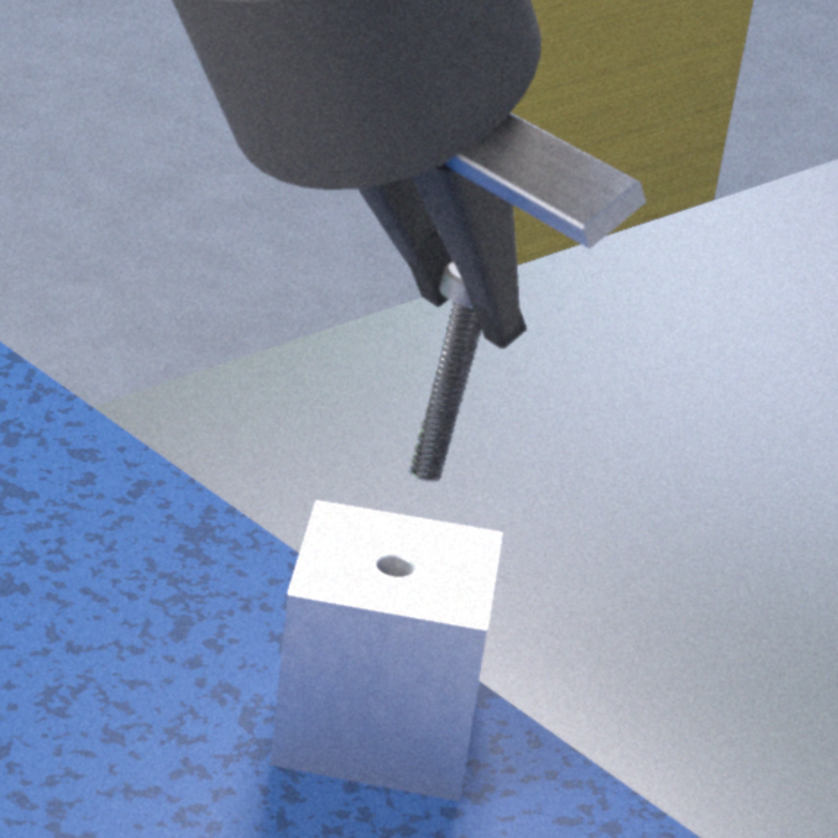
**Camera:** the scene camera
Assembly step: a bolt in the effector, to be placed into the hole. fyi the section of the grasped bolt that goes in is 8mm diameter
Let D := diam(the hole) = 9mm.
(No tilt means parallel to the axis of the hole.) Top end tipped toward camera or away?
away

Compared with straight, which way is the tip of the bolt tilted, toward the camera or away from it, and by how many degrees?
Toward the camera, 5°

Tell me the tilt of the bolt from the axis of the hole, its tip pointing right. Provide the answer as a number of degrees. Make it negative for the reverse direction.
-7

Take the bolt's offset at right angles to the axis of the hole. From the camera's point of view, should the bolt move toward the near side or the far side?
Toward the far side.
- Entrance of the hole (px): x=395, y=565
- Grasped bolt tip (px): x=424, y=474
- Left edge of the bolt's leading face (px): x=408, y=470
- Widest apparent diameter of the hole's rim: 37 px
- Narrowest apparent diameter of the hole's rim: 20 px
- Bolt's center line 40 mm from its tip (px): x=466, y=318
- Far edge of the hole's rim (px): x=396, y=555
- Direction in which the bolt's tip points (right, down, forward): [-0.18, 0.90, 0.41]
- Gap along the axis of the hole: 37 mm
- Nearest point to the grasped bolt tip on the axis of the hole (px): x=412, y=436
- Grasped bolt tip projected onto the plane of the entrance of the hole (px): x=406, y=606
